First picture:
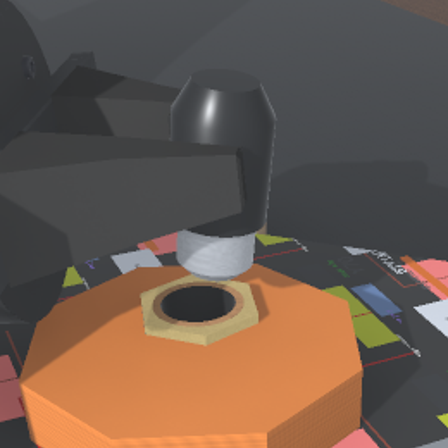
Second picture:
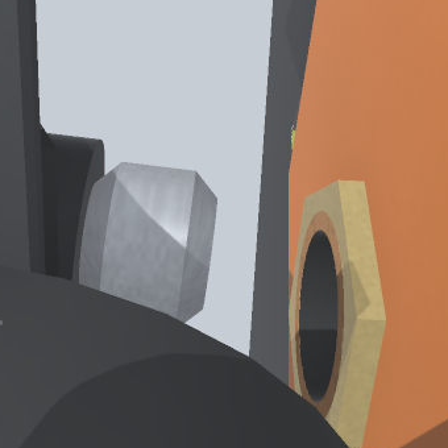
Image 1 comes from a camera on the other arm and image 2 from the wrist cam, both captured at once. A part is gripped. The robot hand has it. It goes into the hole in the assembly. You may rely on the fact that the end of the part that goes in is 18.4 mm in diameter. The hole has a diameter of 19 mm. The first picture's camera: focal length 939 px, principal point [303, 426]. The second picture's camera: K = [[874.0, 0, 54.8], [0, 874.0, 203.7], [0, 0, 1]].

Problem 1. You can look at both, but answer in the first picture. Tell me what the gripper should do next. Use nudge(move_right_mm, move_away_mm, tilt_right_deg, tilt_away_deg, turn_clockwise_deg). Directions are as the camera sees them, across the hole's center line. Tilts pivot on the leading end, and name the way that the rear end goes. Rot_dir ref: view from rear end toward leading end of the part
nudge(-4.5, 4.5, -6, 2, 0)
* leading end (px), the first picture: [214, 268]
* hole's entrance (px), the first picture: [198, 303]
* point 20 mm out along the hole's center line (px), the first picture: [192, 230]
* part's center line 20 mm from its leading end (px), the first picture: [219, 190]
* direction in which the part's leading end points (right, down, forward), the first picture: [-0.11, 0.79, 0.61]
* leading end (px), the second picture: [209, 253]
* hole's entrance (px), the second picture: [317, 315]
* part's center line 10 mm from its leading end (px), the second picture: [122, 241]
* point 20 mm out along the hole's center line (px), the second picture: [136, 305]
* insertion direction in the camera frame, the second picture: [1.00, 0.05, -0.07]
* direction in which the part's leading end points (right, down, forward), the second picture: [0.98, 0.13, -0.15]
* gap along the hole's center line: 11.9 mm
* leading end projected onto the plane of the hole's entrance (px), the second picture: [316, 259]
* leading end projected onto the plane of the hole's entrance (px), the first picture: [216, 311]
